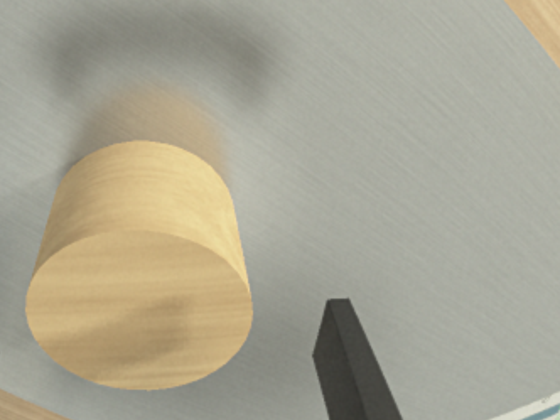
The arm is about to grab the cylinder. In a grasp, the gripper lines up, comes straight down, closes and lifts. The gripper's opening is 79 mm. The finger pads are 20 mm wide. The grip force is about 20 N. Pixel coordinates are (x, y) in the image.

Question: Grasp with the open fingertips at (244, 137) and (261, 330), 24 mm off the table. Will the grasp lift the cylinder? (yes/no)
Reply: no
